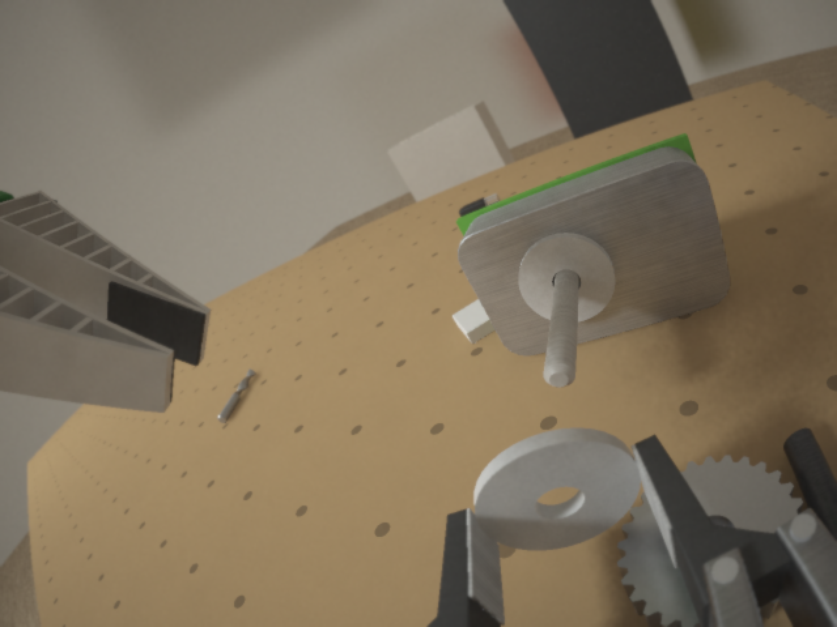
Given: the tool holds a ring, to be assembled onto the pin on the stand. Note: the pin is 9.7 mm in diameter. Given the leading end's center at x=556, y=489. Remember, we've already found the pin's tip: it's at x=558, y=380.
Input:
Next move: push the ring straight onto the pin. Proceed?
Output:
Not yet. Swing the ring's rear end 16 degrees left and 8 degrees away from the camera, pivoting on its leading end. Shift the ring 2.8 mm left and 1.3 mm towards the camera. Then guide it straight on.
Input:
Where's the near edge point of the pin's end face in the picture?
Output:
x=559, y=372
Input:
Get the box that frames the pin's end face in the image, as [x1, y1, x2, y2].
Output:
[549, 372, 568, 387]
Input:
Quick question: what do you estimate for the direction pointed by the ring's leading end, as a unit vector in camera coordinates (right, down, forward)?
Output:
[0.05, -0.43, 0.90]
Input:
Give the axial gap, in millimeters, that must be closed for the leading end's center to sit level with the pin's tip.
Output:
37.0 mm
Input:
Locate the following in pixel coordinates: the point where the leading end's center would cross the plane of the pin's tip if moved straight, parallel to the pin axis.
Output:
x=567, y=384
